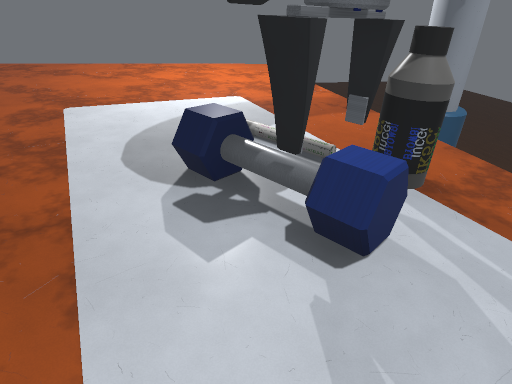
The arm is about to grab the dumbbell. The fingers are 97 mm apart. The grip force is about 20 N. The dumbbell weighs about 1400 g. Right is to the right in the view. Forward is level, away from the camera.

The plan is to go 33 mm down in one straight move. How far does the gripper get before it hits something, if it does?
About 10 mm
